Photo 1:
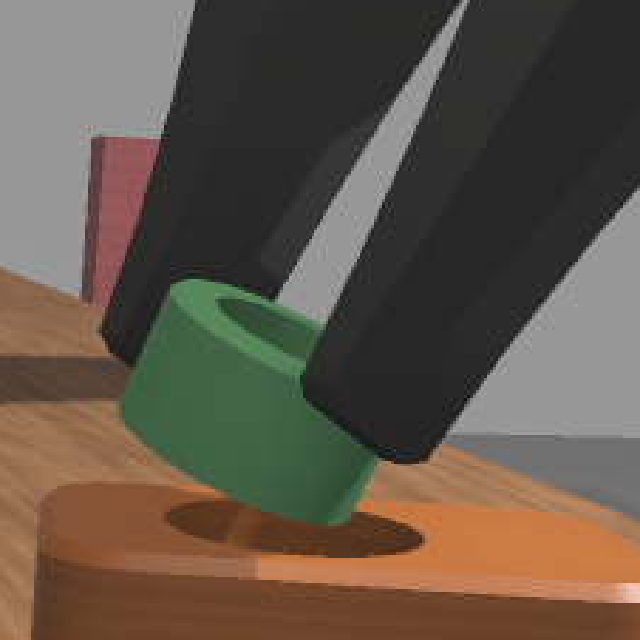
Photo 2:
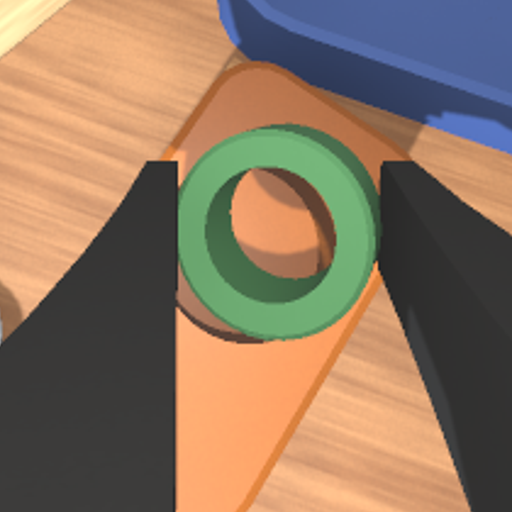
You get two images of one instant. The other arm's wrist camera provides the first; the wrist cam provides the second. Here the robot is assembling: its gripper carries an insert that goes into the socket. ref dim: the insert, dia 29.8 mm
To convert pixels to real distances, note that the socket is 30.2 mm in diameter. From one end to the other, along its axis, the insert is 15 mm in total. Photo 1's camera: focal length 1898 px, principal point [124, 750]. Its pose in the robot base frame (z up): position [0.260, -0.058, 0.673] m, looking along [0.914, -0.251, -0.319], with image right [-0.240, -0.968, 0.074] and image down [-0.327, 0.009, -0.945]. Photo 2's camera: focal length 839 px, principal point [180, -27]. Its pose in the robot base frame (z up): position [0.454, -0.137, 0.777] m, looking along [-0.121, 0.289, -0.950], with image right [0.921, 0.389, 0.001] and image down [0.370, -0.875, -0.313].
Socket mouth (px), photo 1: [294, 526]
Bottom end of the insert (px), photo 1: [235, 459]
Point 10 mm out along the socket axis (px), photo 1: [303, 439]
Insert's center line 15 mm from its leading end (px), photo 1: [292, 341]
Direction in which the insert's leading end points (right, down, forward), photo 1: [-0.40, 0.82, 0.41]
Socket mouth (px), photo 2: [247, 246]
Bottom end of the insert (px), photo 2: [288, 216]
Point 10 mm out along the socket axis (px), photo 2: [252, 246]
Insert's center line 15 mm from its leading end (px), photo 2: [269, 233]
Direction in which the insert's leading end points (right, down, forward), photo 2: [0.30, 0.11, 0.95]
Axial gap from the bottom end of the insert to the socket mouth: 7 mm
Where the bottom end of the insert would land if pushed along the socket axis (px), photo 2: [283, 218]
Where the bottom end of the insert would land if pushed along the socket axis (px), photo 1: [229, 517]
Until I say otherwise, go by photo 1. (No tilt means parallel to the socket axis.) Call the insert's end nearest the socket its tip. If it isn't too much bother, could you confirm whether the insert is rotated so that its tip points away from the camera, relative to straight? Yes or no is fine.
Yes
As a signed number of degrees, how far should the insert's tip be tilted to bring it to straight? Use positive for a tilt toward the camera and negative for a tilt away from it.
+6°
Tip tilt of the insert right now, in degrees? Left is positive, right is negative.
+20°
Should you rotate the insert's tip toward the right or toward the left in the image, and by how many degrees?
Toward the right, 20°
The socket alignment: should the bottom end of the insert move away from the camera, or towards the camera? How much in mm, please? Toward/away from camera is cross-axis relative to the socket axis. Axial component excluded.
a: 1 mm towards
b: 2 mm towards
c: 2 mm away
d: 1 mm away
b
